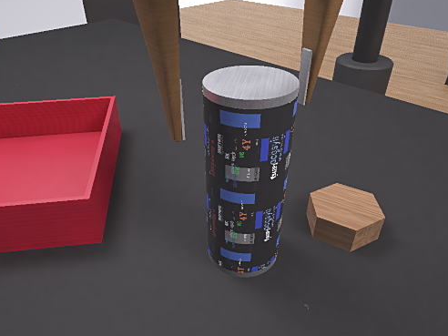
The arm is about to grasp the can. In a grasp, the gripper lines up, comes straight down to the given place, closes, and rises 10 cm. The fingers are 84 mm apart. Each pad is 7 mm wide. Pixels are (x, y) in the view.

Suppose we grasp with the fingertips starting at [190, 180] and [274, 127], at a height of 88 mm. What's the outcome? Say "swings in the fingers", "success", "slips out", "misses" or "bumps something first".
success
